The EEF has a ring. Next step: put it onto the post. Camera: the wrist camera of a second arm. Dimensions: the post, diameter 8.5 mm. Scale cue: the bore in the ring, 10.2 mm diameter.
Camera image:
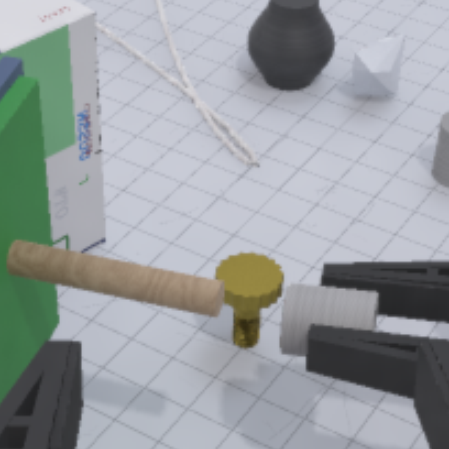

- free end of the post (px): (220, 299)
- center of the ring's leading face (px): (285, 318)
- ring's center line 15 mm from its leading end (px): (349, 325)
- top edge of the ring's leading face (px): (289, 282)
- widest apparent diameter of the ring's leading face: 72 px
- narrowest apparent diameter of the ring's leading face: 9 px
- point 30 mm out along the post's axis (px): (349, 326)
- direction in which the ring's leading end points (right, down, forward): [-0.97, -0.12, 0.20]
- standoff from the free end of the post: 14 mm
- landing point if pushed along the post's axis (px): (229, 306)
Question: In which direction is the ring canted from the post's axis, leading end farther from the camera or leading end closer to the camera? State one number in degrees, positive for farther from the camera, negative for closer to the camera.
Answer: -1
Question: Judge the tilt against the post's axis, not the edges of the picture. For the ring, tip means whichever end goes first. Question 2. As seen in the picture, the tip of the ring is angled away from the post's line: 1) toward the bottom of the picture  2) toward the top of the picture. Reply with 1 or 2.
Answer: 1
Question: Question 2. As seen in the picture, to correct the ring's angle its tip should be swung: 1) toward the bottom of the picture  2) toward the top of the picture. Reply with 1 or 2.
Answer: 2
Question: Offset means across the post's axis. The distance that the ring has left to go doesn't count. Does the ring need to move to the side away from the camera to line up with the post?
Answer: No
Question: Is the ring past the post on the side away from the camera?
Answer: Yes
